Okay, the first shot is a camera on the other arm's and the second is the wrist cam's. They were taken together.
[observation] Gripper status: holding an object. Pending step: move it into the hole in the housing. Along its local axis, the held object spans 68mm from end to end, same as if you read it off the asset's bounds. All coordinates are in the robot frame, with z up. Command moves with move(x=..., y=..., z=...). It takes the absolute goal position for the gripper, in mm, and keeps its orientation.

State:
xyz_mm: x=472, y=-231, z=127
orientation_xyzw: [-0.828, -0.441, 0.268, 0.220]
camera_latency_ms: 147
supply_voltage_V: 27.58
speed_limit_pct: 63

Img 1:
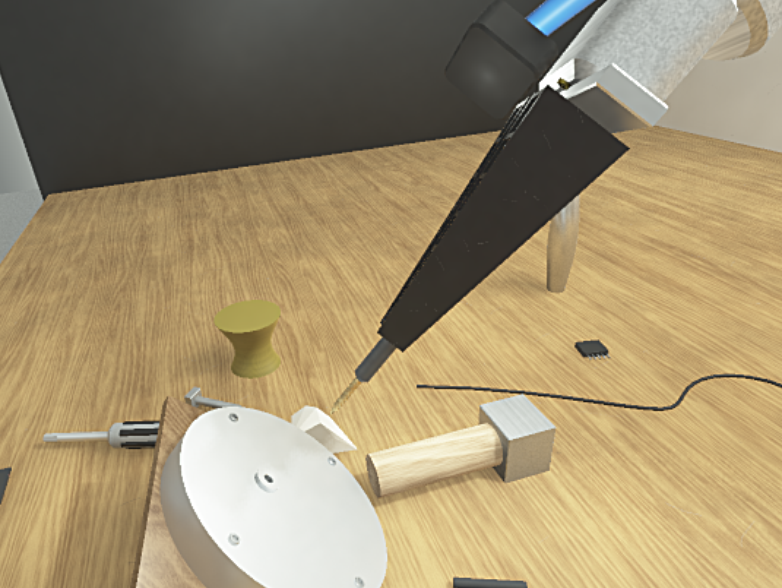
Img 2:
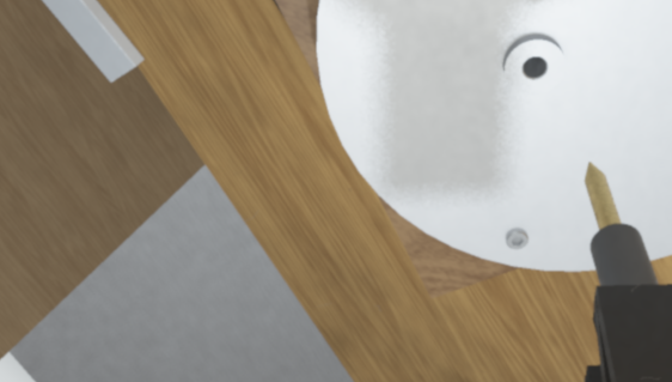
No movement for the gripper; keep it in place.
move(x=472, y=-231, z=127)
